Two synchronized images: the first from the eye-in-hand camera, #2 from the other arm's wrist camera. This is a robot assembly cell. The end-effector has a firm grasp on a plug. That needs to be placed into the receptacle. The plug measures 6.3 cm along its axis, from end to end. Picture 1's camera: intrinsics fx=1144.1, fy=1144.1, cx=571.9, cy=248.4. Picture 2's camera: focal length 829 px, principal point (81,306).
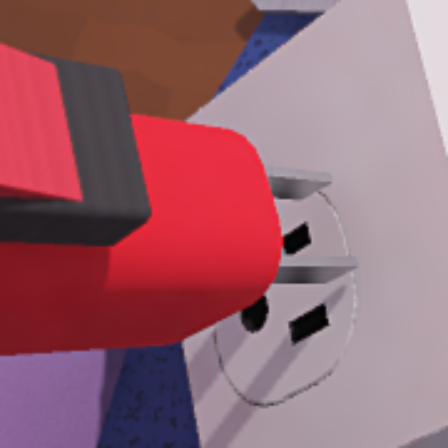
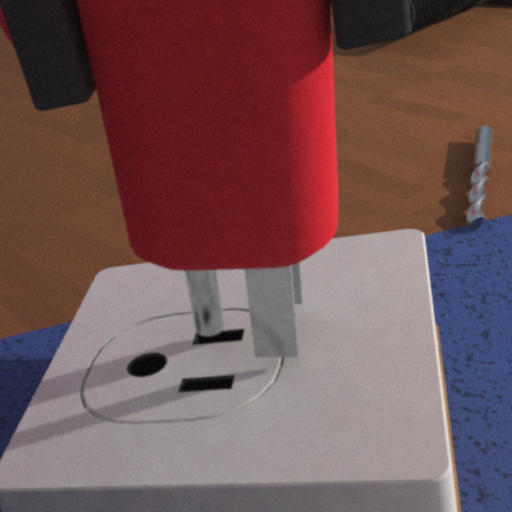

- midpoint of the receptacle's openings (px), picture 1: (278,296)
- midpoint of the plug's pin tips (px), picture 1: (304,242)
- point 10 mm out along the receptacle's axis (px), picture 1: (221,292)
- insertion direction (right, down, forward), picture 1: [0.60, 0.08, 0.80]
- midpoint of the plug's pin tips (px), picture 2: (246,328)
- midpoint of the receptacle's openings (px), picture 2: (181,361)
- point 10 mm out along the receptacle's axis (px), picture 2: (166,309)
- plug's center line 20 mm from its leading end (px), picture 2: (233,222)
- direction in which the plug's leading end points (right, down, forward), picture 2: [0.21, 0.78, 0.58]
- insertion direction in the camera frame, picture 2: [0.29, 0.84, 0.46]
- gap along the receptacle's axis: 3 mm
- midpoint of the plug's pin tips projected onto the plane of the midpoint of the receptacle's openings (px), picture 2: (249,342)
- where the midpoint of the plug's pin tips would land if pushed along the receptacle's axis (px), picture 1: (318,243)

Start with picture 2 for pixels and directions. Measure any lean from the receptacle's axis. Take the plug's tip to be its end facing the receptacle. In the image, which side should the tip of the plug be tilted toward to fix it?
Right

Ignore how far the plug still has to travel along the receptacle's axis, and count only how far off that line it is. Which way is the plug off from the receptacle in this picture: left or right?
right

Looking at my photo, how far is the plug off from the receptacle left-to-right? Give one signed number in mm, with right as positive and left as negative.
+11 mm

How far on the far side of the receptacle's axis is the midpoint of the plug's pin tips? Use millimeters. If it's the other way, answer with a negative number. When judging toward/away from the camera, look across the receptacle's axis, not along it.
1

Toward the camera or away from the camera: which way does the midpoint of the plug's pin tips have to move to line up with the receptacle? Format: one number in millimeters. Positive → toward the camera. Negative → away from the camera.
1

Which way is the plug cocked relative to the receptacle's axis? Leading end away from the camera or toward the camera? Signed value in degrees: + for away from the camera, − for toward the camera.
8

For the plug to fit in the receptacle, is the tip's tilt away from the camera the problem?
Yes

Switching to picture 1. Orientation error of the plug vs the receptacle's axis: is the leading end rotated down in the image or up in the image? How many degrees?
3° up

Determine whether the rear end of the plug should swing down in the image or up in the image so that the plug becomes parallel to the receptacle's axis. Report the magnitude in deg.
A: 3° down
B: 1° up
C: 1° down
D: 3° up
D
